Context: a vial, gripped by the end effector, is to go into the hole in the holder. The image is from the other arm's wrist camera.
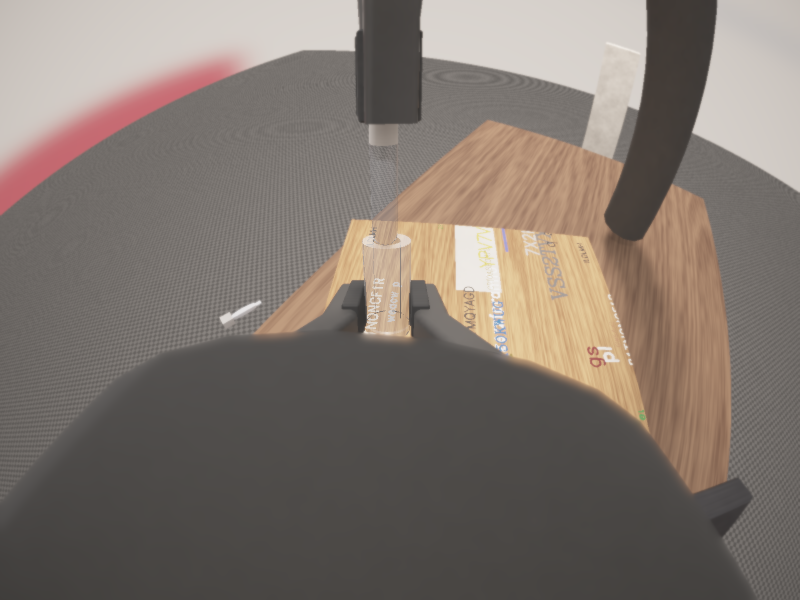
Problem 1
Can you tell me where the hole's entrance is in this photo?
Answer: [386, 240]

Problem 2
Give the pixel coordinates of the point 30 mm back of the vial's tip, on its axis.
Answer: [383, 151]

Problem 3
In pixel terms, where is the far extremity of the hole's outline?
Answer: [386, 236]

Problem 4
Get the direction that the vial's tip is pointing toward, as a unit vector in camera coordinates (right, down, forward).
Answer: [-0.01, 0.81, 0.59]

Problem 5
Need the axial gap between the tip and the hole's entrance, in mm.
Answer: 0.2 mm

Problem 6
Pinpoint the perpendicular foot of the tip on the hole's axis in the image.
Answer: [386, 239]

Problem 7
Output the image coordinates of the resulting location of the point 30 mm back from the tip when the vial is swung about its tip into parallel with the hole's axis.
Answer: [383, 149]

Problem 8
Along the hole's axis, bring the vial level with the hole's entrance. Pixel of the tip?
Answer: [385, 244]

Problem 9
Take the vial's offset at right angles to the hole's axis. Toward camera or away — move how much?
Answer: 3.8 mm away from the camera.

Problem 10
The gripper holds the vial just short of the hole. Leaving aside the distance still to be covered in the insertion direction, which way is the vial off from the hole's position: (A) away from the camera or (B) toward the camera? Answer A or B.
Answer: B

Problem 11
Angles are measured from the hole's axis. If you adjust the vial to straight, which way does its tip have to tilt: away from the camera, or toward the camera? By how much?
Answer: Toward the camera, 8 degrees

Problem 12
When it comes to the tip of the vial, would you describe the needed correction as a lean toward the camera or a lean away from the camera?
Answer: Toward

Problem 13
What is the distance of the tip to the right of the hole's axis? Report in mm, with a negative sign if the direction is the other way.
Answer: -0.5
